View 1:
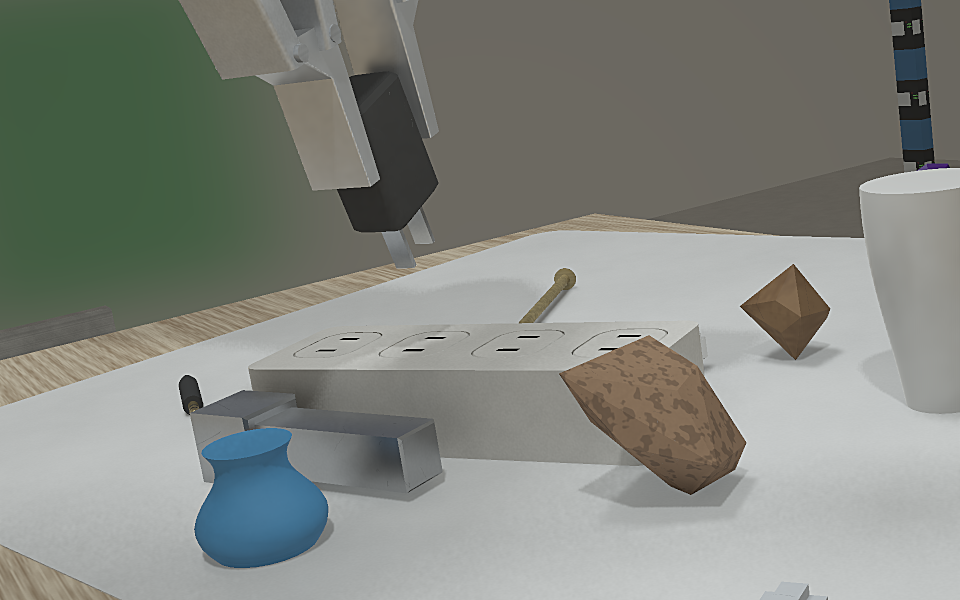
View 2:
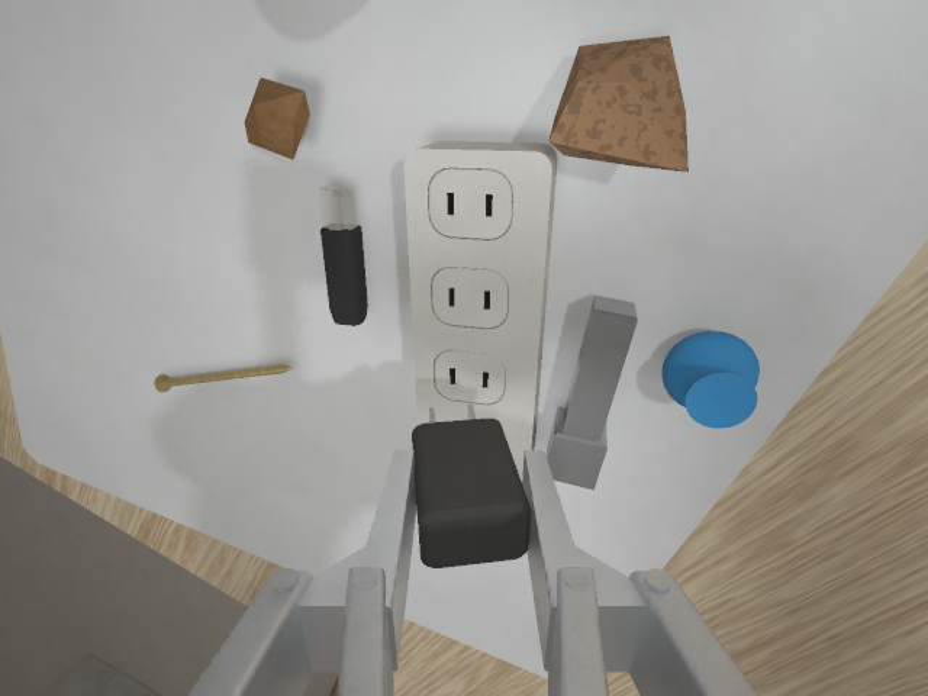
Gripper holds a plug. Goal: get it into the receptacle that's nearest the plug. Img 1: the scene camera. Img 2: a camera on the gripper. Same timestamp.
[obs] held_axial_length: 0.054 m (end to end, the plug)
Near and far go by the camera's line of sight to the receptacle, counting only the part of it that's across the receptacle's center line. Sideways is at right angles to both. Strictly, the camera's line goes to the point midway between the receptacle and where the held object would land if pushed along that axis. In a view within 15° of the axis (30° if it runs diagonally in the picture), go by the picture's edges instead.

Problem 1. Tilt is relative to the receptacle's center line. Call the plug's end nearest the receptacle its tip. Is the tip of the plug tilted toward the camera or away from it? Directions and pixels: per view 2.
away
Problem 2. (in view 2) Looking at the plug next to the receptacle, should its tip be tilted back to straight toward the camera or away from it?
Its tip should be tilted back toward the camera.
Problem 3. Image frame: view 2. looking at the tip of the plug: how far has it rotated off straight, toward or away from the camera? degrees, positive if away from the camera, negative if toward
+8°
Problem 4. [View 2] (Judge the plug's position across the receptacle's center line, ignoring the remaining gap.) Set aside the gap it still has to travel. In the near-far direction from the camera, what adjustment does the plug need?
Move it farther from the camera.
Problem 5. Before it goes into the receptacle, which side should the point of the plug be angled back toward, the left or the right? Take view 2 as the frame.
It should be angled back toward the right.
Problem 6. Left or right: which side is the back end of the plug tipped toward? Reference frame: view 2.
Right
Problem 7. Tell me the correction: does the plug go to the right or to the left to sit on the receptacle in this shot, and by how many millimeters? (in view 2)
To the right, 0.9 millimeters
